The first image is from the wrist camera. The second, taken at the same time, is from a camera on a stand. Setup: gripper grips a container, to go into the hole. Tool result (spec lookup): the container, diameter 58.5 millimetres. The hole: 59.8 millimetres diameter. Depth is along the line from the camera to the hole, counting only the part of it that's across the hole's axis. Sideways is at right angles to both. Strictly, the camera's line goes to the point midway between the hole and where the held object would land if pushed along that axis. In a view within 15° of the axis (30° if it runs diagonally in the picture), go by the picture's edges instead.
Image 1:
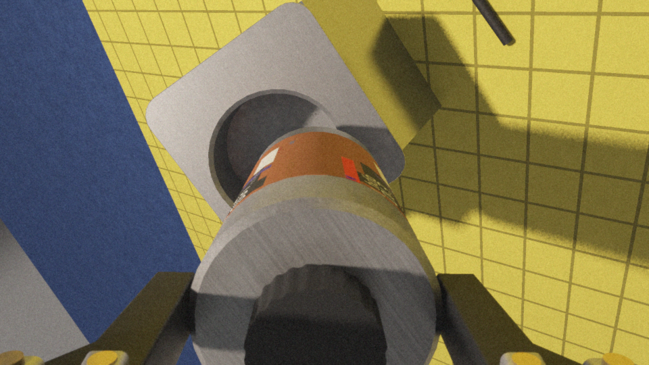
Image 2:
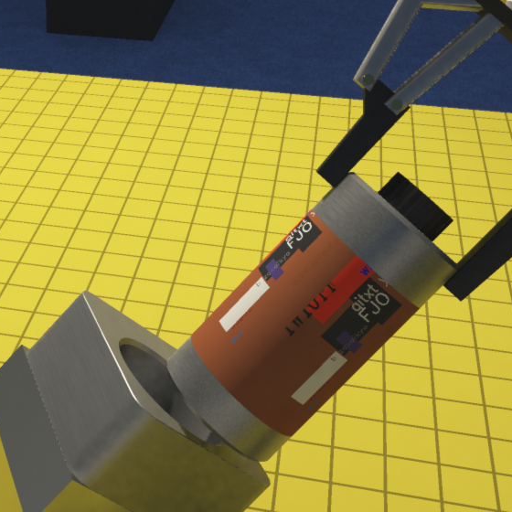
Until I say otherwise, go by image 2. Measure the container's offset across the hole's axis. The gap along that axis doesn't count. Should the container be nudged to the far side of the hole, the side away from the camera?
Yes
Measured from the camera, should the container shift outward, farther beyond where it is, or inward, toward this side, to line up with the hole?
Outward
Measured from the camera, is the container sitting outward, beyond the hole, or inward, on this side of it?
Inward
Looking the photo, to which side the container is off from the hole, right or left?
Right
